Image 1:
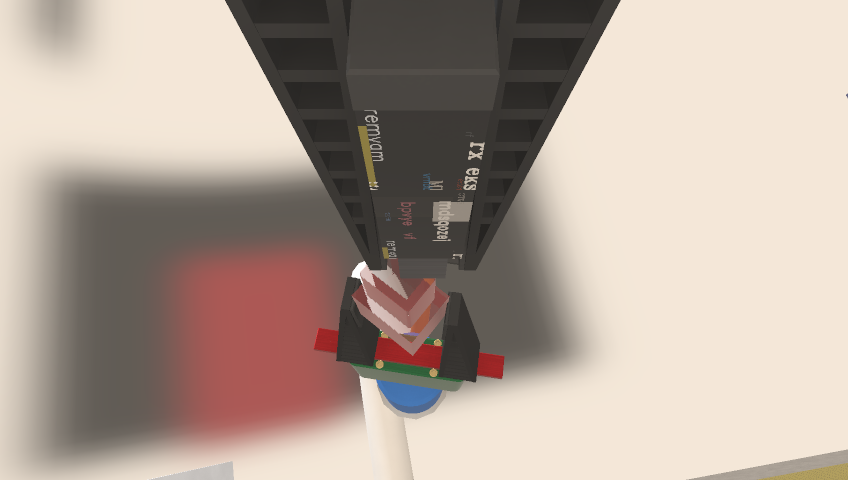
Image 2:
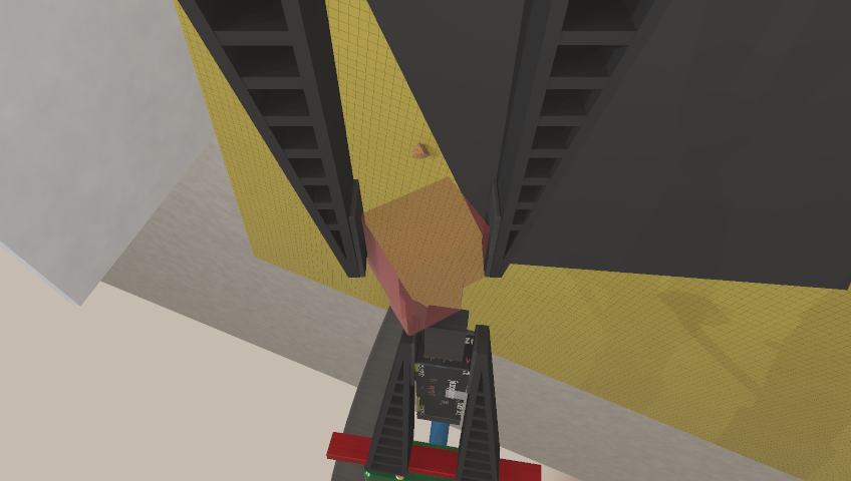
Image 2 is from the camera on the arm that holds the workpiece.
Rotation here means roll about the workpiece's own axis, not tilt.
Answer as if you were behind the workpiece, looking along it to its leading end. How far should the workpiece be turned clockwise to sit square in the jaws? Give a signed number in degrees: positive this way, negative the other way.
29.8
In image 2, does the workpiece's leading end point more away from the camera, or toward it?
away
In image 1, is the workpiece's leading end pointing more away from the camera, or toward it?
toward
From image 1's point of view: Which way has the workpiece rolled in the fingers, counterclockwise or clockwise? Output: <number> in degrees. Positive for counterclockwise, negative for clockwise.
-29.8
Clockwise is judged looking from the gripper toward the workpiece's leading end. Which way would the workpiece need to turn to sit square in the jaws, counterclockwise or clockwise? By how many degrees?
clockwise, 29.8 degrees
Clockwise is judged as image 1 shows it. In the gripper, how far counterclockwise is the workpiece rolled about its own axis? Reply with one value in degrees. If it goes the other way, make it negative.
-29.8
